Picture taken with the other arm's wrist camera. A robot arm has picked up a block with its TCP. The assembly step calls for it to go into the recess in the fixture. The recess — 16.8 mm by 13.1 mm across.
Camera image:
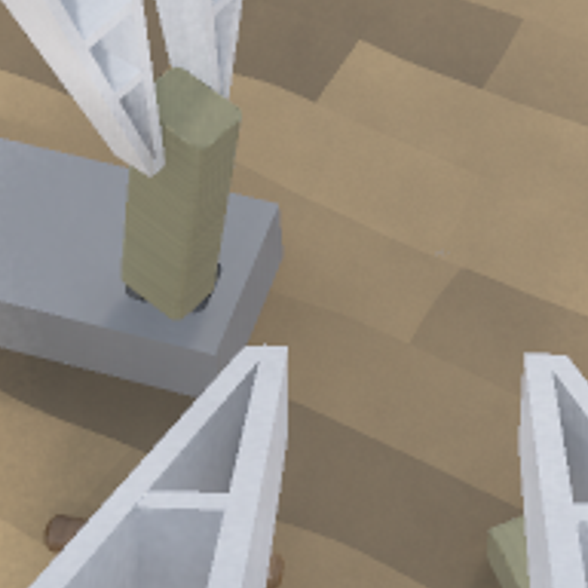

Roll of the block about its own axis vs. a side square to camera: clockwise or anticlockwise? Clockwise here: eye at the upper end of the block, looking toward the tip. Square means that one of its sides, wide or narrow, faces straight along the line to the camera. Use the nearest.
clockwise
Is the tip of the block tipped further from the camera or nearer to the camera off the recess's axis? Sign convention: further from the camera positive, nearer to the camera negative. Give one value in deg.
3.0
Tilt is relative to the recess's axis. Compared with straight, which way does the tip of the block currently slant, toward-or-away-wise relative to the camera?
Away from the camera
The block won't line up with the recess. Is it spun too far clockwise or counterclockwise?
It's spun 20.6° too far clockwise.
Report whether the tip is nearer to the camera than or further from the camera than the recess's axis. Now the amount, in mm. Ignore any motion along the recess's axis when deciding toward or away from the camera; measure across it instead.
nearer, 4.9 mm
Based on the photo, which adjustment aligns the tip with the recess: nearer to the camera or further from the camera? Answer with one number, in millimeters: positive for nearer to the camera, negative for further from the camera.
-4.9
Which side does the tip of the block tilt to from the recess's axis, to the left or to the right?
left
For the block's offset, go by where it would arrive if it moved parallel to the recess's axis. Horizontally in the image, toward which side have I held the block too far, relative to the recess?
The left.
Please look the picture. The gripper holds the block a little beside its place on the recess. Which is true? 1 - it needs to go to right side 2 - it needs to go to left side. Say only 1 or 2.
1
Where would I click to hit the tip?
(167, 282)
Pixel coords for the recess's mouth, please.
(173, 279)
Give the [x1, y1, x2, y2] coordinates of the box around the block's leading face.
[115, 240, 218, 325]
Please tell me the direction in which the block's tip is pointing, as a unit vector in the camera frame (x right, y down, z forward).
[-0.19, 0.60, 0.78]
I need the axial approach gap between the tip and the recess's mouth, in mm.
6.3 mm
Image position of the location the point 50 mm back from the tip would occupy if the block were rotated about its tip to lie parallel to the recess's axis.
(136, 114)
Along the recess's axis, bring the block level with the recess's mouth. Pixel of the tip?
(170, 300)
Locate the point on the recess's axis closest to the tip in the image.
(170, 261)
